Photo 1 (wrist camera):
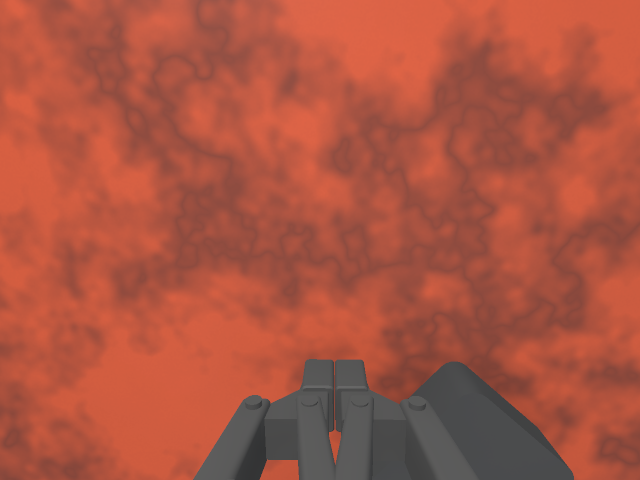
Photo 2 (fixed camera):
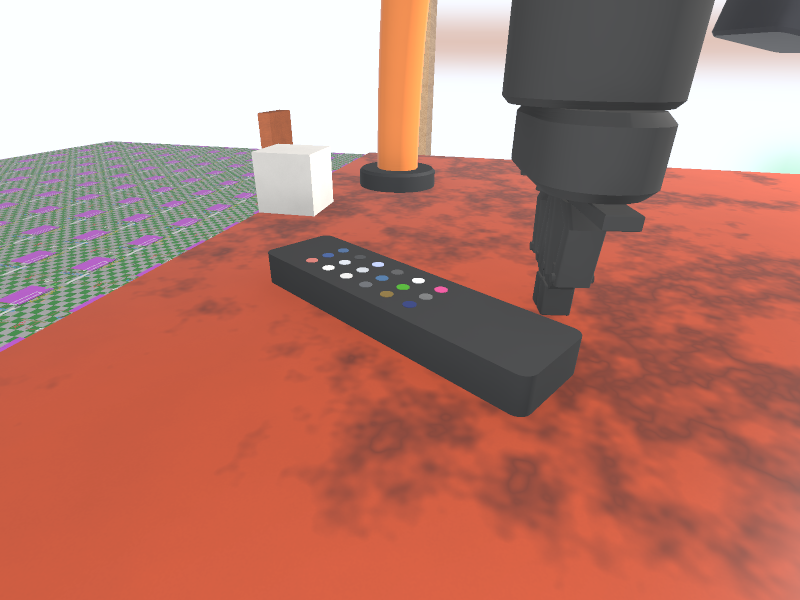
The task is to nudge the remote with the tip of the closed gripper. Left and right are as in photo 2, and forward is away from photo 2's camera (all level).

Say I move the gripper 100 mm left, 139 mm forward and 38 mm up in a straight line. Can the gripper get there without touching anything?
Yes
